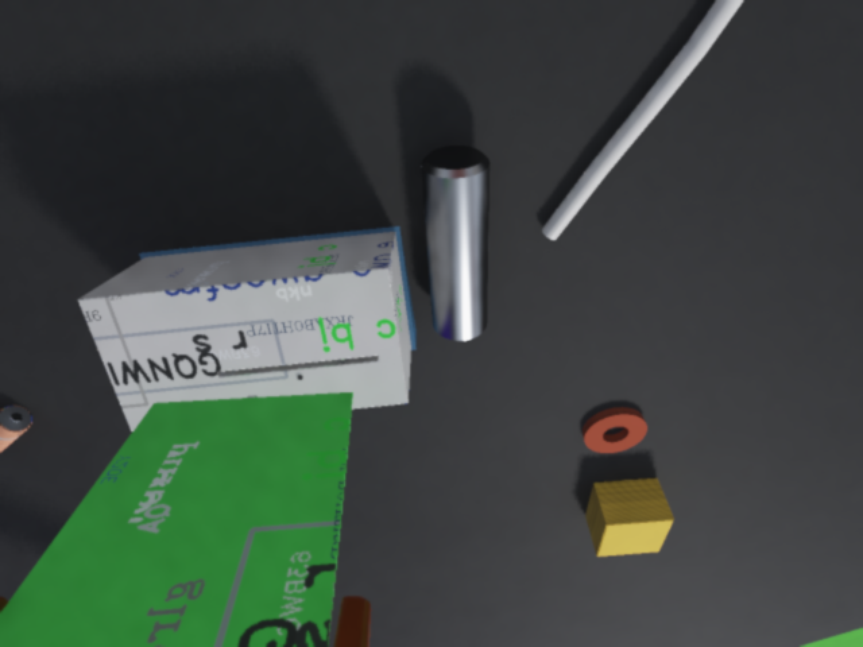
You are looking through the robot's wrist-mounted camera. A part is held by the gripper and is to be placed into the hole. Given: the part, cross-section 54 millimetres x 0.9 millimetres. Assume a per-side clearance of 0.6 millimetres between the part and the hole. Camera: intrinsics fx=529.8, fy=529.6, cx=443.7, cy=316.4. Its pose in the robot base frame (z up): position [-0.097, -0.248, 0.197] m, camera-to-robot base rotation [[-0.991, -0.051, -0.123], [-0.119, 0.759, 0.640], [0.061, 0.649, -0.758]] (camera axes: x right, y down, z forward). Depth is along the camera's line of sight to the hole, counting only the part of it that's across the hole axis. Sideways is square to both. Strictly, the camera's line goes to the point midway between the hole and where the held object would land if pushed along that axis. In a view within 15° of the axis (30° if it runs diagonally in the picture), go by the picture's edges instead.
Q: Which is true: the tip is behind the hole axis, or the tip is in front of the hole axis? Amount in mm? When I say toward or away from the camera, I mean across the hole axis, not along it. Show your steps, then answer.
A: Tip at [255, 398], hole at [297, 366]
Gap along the axis ≈ 31.6 mm
Pushed straight in, it lands at [283, 346]
Its miss has a component of 12.3 px toward the viewer
Scale that way ≈ 2.58 px/mm
Offset = 12.3 / 2.58 = 4.8 mm
So: in front, 4.8 mm
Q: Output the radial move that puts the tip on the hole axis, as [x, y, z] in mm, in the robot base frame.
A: [-4.7, 6.8, 2.3]
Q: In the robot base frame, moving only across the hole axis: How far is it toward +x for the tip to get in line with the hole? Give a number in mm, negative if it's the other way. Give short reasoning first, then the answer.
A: Move to the right ≈ 7.2 mm, along [-0.92, 0.36, 0.16]
Move away from the viewer ≈ 4.7 mm, along [0.39, 0.89, 0.24]
x: 7.2 × -0.92 + 4.7 × 0.39 = -4.8 mm
So: -4.8
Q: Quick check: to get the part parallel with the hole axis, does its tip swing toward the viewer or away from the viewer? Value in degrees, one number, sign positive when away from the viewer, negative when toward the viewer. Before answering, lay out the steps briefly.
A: If it were straight, the part would be seen about 36° from end-on
It's seen about 34° from end-on
Its rear end leans 36 - 34 = 2° toward the viewer, so its tip points away from the viewer
So: -2
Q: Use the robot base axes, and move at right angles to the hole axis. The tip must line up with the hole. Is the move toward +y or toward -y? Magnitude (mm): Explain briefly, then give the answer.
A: Move to the right ≈ 7.2 mm, along [-0.92, 0.36, 0.16]
Move away from the viewer ≈ 4.7 mm, along [0.39, 0.89, 0.24]
y: 7.2 × 0.36 + 4.7 × 0.89 = 6.8 mm
So: +y, 6.8 mm
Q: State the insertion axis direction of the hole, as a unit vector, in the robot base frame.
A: [-0.06, 0.28, -0.96]
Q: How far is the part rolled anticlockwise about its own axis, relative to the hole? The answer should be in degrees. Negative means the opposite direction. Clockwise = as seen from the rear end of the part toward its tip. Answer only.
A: -6
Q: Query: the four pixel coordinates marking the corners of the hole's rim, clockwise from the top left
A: [217, 372], [376, 356], [377, 361], [219, 377]
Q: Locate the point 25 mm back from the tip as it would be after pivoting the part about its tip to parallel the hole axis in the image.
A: [224, 455]
